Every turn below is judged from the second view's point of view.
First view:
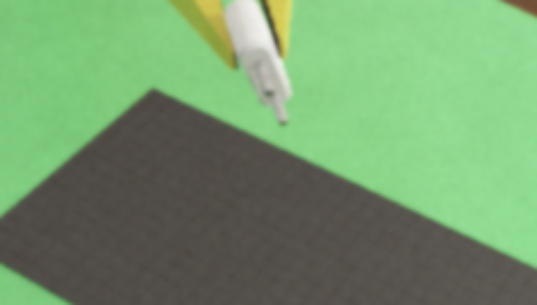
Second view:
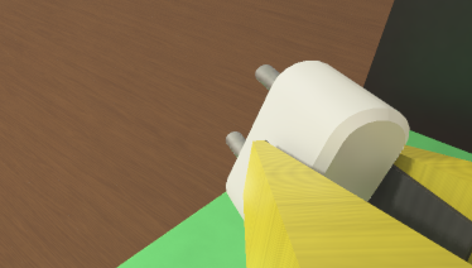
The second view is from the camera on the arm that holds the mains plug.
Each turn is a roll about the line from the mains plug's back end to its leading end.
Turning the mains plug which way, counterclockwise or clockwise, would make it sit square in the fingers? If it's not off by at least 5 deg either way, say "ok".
Counterclockwise
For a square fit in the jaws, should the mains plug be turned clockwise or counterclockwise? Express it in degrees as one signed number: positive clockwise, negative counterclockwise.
-13
